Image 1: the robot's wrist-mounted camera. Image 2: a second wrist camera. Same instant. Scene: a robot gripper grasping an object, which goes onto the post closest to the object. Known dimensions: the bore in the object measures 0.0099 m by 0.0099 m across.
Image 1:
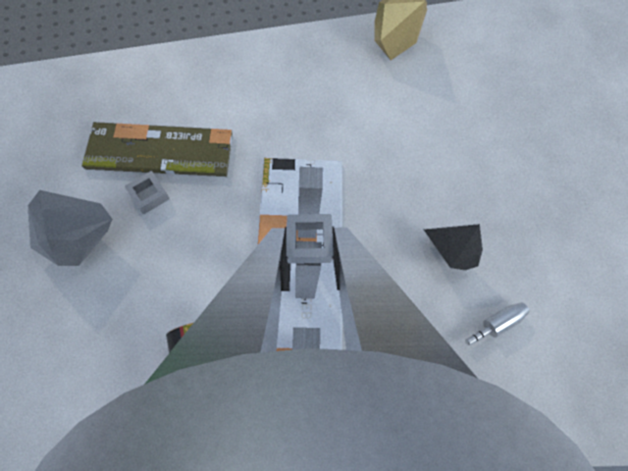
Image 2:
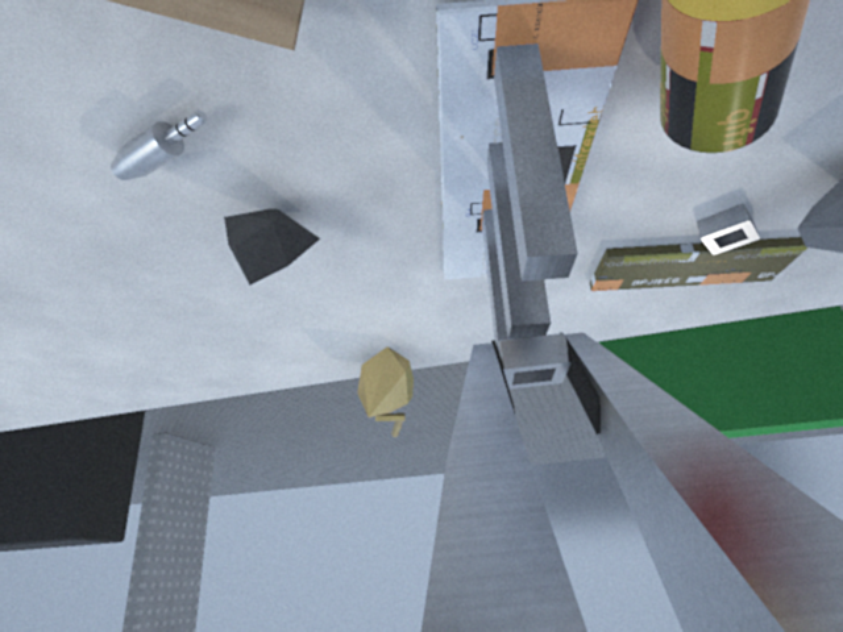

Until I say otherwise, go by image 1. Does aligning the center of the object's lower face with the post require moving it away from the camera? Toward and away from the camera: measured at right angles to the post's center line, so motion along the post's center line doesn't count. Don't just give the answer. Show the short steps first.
Image 1: leading end at [309, 242], post at [308, 253]
Image 2: leading end at [528, 348], post at [528, 331]
Let g be the gap along the axis, d the offset away from image 1's camera, and s the offset to the right in image 1
s ≈ -0.1 mm
In image 1 it looks 4.0 mm out along the axis: 0.32 g + 0.95 d = 4.0
In image 2 it looks 4.1 mm out along the axis: 0.93 g + 0.37 d - 0.09 s = 4.1
Solving: g = 3.1 mm, d = 3.2 mm
Final answer: no
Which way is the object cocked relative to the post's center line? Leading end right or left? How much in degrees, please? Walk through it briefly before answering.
Leading end at [309, 242]
10 mm back along its center line: [309, 232]
If it were straight, that would be at [310, 232]
The difference has a component of 1.1 px left
At about 2.9 px/mm, that's 1.1 / 2.9 = 0.4 mm
Its back end leans asin(0.4 / 10) = 2° that way, so its leading end points right
Final answer: 2° right
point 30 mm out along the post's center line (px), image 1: [312, 222]
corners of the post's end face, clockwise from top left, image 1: [296, 240], [321, 241], [321, 266], [295, 265]
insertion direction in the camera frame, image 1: [-0.04, 0.36, 0.93]
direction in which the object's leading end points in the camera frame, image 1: [0.00, 0.36, 0.93]
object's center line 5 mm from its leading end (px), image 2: [531, 367]
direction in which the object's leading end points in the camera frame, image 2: [-0.08, -0.90, 0.42]
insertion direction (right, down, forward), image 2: [-0.05, -0.91, 0.42]
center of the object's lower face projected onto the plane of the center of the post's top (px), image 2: [526, 336]
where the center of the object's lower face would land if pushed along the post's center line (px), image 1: [309, 245]
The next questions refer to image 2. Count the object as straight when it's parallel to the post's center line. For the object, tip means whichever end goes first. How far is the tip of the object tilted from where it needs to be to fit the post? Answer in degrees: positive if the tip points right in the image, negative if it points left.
-2°
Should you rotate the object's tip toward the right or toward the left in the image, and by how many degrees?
Toward the right, 2°
